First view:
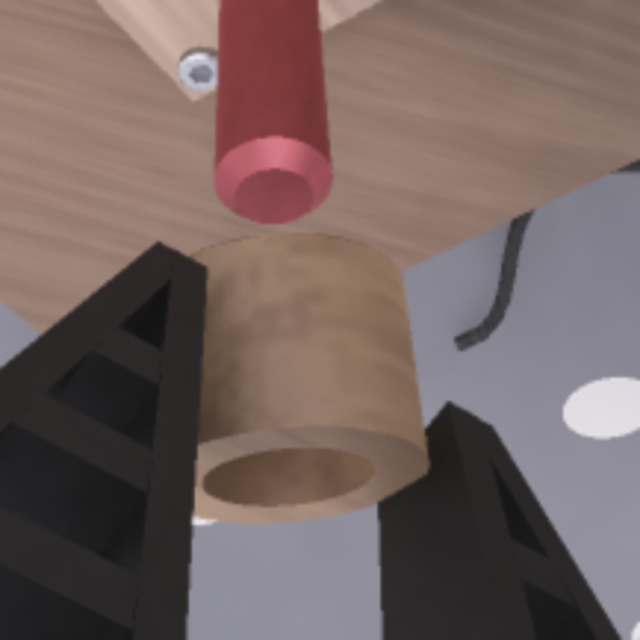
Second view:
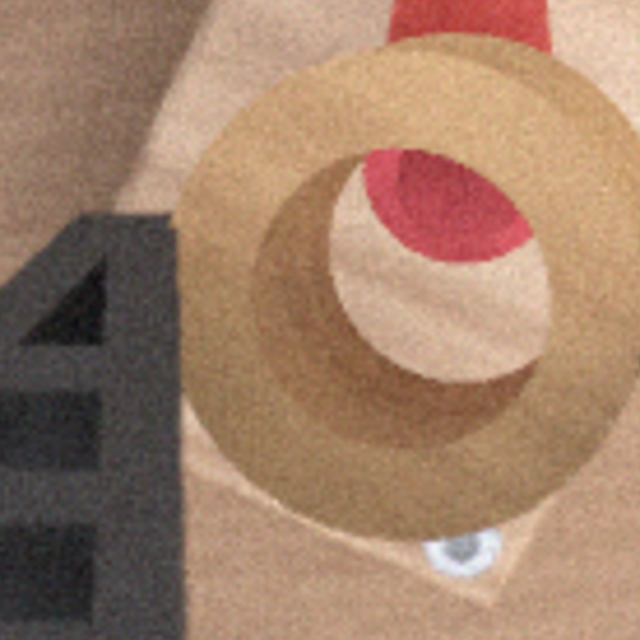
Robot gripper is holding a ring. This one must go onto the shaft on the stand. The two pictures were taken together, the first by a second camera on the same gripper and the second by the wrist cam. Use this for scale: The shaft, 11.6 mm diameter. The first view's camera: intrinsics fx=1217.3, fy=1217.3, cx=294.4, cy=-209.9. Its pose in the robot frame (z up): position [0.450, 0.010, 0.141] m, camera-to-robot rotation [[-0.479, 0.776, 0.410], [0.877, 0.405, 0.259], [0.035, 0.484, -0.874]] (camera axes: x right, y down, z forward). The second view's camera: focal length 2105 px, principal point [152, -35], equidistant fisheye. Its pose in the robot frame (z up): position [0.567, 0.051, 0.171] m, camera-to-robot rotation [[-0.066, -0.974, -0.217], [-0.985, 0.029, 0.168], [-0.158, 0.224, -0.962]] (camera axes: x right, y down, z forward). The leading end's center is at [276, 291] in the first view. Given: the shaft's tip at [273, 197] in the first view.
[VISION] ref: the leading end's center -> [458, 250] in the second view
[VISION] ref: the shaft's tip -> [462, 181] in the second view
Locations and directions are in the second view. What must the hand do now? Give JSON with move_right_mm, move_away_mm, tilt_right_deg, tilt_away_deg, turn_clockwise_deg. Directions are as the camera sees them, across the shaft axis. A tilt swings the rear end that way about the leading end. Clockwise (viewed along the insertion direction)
{"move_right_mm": 0.0, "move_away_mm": -0.1, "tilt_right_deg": 10, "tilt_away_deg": 11, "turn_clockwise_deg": 0}
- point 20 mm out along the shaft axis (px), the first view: [278, 387]
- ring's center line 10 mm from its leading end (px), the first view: [284, 411]
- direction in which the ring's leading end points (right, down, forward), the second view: [0.32, -0.02, 0.95]
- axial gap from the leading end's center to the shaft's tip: 11 mm
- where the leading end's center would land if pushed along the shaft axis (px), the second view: [462, 183]
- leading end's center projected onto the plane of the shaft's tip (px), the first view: [274, 196]
